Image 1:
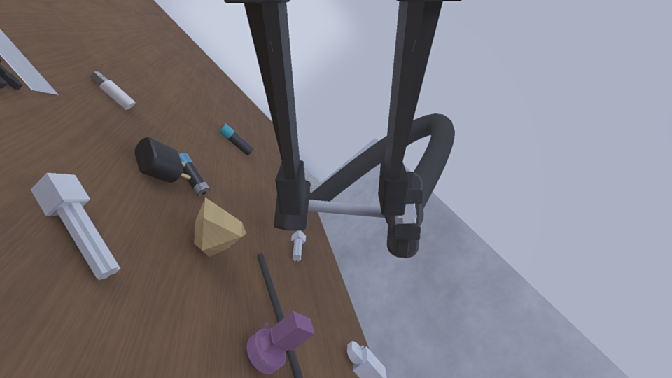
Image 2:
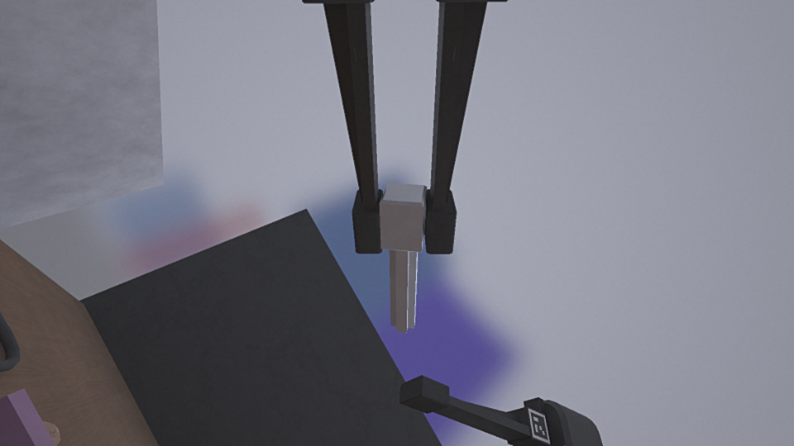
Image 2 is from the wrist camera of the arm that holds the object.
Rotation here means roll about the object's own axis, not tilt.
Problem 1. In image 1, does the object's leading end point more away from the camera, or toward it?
toward

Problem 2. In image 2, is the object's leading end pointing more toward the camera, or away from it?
away
